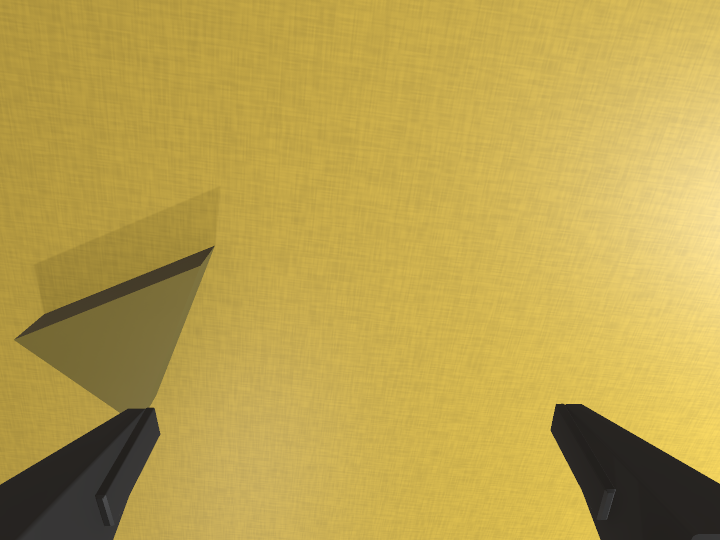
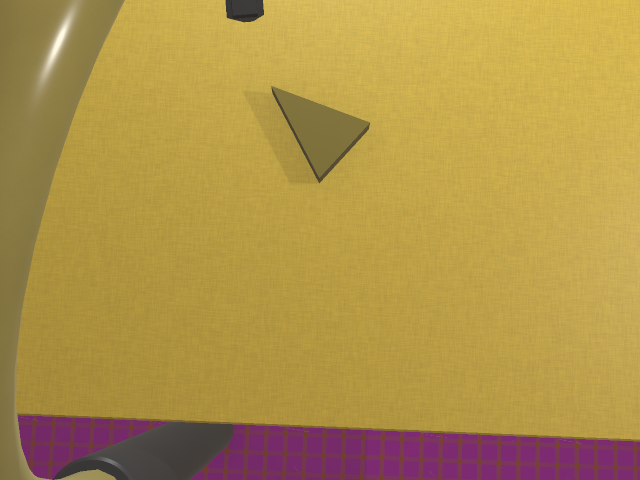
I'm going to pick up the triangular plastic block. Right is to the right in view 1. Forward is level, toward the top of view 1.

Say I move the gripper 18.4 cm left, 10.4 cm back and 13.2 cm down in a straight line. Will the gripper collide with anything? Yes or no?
Yes
